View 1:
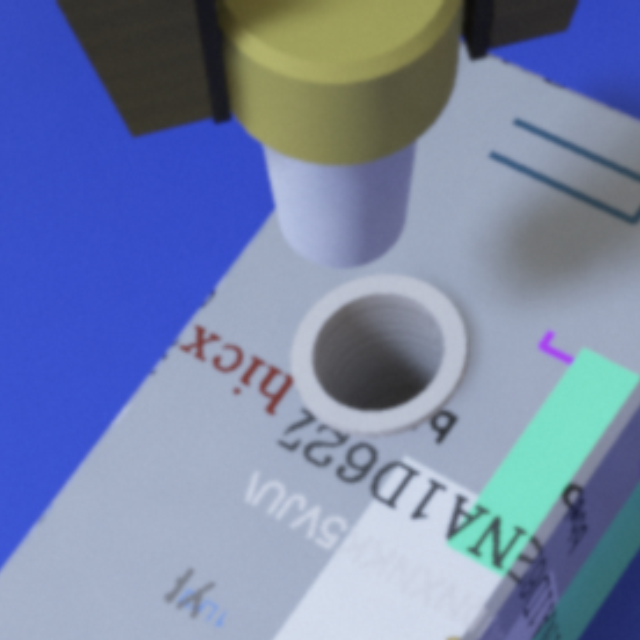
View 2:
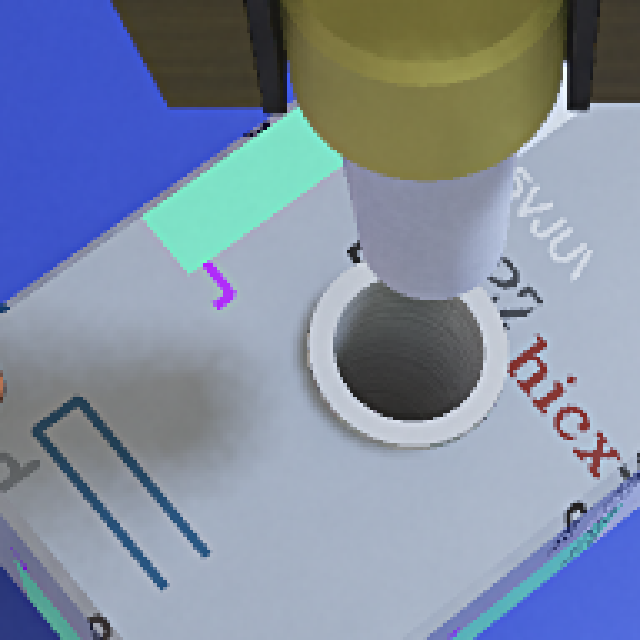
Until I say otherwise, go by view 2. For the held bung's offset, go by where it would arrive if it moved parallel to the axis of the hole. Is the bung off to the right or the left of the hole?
It's off to the left.
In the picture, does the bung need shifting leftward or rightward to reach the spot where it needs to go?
It needs shifting rightward.
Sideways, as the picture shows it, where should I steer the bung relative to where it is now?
Further right
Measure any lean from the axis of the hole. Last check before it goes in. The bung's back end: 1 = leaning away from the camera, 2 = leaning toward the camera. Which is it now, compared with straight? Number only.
1
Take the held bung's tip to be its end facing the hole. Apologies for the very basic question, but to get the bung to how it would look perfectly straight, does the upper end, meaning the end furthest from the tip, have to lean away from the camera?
No
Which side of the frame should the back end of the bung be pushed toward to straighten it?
Right
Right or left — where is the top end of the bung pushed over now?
It is pushed over to the left.
